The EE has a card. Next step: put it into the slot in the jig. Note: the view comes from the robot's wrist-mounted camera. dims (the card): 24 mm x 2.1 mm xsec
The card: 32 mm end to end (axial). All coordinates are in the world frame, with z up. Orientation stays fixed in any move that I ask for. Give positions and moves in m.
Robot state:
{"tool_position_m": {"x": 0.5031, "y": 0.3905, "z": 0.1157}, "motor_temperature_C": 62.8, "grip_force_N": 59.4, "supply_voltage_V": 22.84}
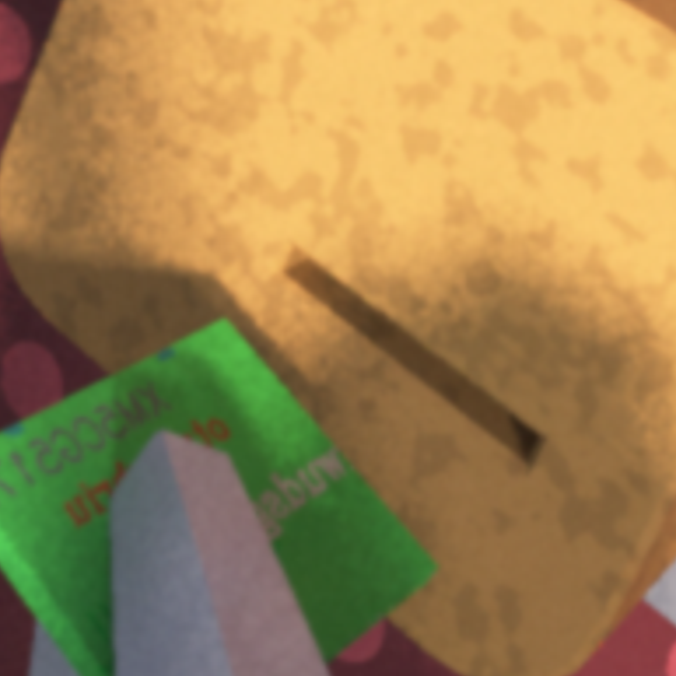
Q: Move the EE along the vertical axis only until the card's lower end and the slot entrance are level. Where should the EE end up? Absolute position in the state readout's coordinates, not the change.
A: {"x": 0.5031, "y": 0.3905, "z": 0.1073}
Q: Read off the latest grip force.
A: 59.4 N
